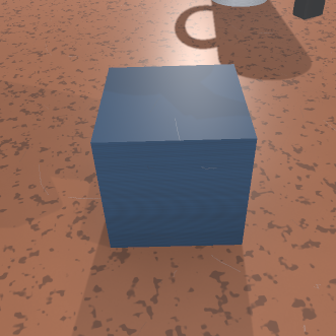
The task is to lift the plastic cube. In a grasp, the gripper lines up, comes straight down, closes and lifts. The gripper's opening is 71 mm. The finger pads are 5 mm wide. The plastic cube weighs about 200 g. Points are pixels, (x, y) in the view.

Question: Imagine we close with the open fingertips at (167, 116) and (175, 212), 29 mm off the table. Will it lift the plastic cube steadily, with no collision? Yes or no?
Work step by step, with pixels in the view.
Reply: Way in: clear.
The fingers overlap it by 32 mm from their tips.
Width at the pads: 60 mm
Once gripped, the pads press on it head-on.
Weight: about 200 g
Center of mass: (173, 153), 2 mm horizontally from the middle of where it's gripped
The pads can hold that.
Answer: Yes
